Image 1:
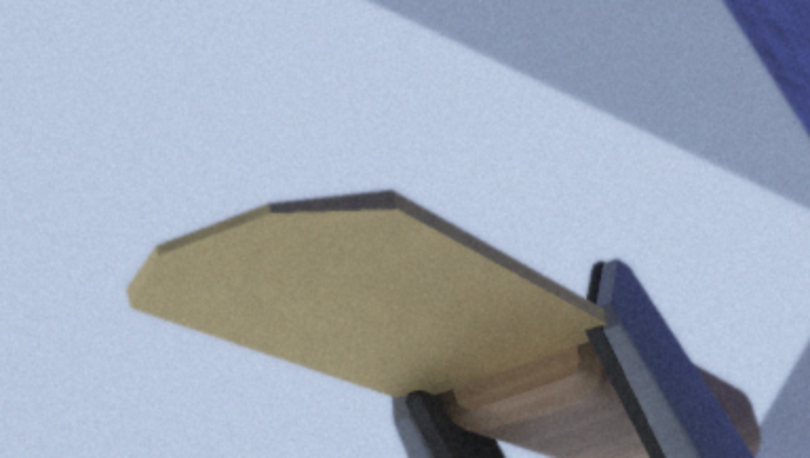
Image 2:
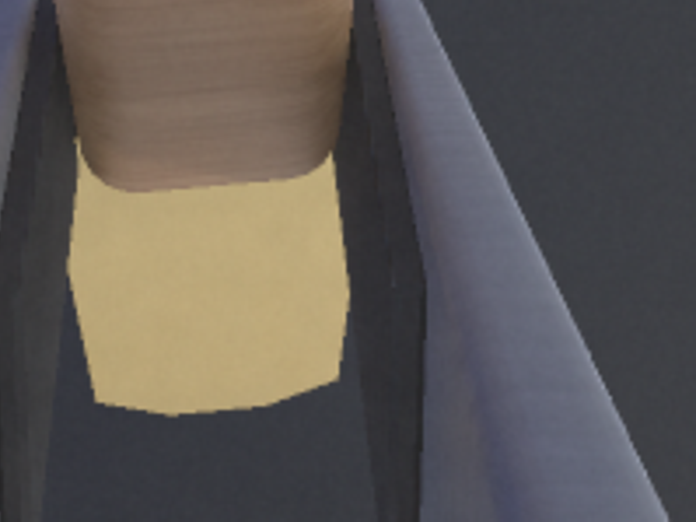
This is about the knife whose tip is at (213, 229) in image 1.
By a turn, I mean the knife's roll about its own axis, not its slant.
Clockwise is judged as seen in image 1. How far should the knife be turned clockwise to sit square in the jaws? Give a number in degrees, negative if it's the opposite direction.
-5
